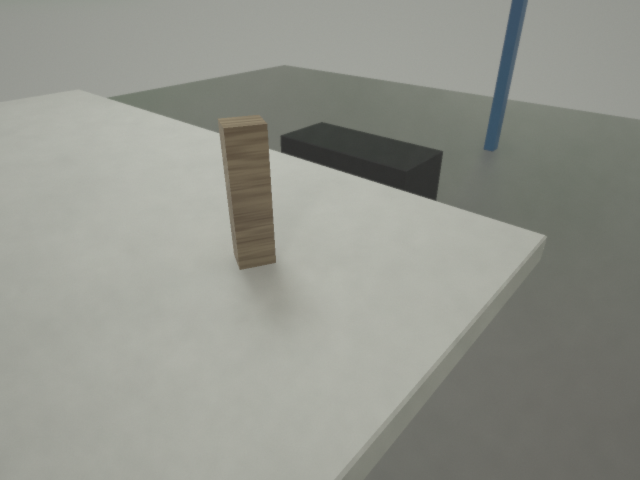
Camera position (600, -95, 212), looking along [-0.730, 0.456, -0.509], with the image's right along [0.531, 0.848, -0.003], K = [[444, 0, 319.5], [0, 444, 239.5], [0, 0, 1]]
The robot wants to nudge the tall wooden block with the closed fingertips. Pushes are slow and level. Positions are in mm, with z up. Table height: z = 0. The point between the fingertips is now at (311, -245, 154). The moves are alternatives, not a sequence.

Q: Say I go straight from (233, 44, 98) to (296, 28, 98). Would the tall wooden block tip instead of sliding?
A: Yes

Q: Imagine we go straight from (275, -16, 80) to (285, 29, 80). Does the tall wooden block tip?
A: Yes
